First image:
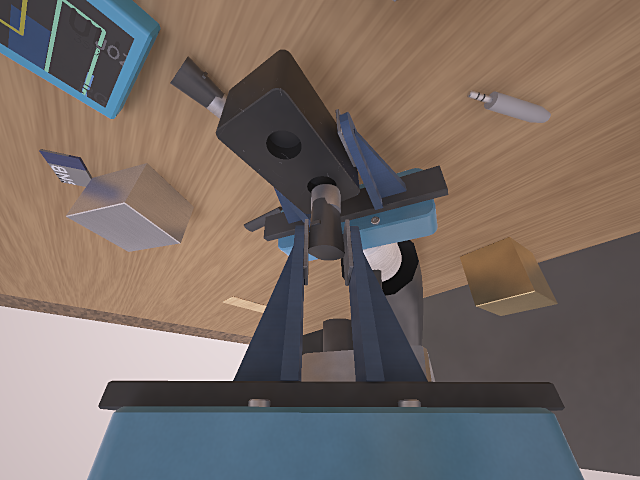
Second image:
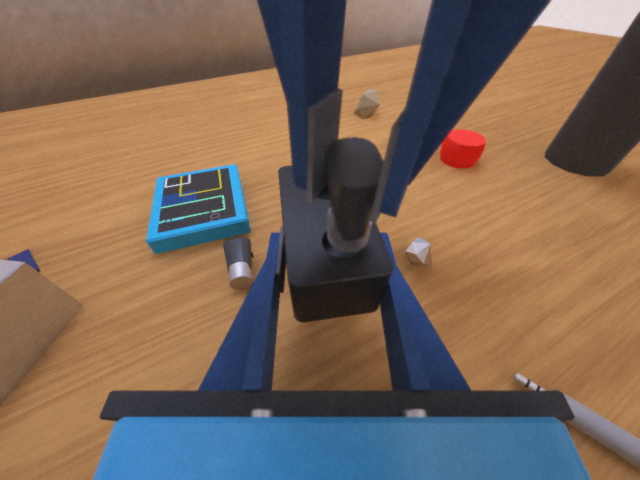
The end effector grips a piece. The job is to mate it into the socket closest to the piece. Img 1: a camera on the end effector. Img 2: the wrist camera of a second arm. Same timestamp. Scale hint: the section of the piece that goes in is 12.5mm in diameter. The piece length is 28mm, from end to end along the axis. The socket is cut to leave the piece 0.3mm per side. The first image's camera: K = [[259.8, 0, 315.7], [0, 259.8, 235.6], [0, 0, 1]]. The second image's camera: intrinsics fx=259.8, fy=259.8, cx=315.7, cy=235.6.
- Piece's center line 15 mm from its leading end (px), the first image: [326, 222]
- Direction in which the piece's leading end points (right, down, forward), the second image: [0.05, 0.57, 0.82]
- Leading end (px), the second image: [348, 235]
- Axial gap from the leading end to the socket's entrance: 3 mm
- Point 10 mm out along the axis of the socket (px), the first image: [322, 204]
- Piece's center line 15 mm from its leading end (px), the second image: [350, 202]
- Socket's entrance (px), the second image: [342, 241]
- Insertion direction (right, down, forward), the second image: [0.01, 0.65, 0.76]
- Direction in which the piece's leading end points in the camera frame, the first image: [0.00, -0.90, 0.43]
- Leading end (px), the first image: [325, 192]
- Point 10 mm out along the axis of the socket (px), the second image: [344, 218]

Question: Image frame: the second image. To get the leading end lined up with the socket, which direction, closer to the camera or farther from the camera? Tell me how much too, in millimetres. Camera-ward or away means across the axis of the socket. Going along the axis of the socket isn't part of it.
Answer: 0 mm
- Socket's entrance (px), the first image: [321, 186]
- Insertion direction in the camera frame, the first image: [0.00, -0.85, 0.53]
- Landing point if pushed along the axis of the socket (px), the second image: [347, 242]
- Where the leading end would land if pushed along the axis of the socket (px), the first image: [325, 186]

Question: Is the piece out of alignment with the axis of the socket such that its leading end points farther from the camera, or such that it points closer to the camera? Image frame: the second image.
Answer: Farther

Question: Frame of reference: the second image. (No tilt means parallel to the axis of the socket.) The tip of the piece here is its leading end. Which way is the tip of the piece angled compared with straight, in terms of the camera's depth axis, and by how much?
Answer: Away from the camera, 6.1°

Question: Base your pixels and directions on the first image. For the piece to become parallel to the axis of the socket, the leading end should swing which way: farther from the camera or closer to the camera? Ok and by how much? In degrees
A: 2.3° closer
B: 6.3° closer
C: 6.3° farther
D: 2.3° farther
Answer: C

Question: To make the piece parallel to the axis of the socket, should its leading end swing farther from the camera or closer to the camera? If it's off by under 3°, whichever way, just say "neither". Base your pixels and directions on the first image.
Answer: Farther
